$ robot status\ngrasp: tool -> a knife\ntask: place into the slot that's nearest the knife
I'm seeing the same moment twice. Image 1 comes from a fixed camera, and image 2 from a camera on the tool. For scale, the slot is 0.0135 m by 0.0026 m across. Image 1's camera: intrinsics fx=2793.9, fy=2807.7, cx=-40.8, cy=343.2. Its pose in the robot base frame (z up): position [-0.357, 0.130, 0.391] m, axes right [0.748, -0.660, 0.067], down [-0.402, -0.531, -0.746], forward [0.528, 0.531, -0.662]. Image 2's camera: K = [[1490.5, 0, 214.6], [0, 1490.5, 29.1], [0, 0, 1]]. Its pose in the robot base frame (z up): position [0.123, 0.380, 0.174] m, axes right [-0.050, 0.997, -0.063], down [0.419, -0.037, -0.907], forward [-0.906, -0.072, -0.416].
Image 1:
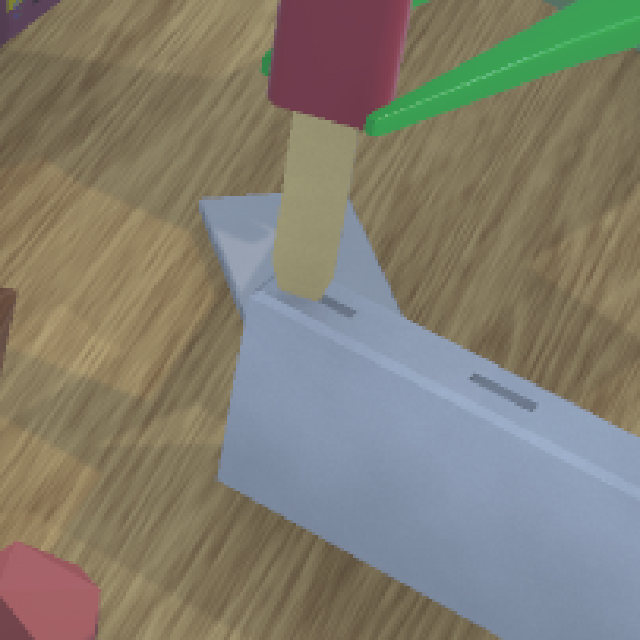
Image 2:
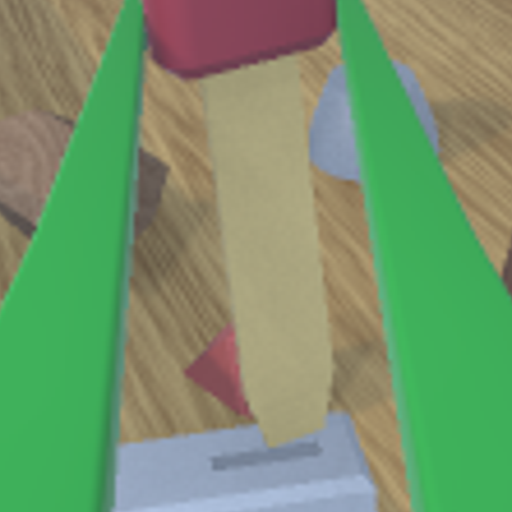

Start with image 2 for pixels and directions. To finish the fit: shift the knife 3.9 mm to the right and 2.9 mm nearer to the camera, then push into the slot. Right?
No. That move goes the wrong way. Tilt the knife's back end 4° to the right and 8° nearer to the camera, pivoting on its tip. Twist it 17° clockwise, as seen from its back end. Move the knife 3.9 mm to the left and 2.9 mm nearer to the camera. Then push it straight in.
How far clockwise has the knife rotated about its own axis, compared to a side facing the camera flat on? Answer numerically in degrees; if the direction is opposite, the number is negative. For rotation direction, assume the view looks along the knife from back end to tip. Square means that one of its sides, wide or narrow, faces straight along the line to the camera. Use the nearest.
-23
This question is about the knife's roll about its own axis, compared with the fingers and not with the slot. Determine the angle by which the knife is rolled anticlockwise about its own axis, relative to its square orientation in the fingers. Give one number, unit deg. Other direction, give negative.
24
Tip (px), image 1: [299, 295]
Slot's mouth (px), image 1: [324, 299]
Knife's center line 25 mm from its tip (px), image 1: [313, 205]
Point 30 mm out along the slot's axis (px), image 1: [349, 175]
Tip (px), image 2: [296, 437]
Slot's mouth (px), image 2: [265, 456]
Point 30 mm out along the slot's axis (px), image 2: [252, 248]
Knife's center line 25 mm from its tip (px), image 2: [272, 254]
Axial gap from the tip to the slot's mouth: 0.2 mm
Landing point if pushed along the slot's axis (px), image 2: [296, 438]
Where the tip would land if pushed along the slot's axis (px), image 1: [299, 295]
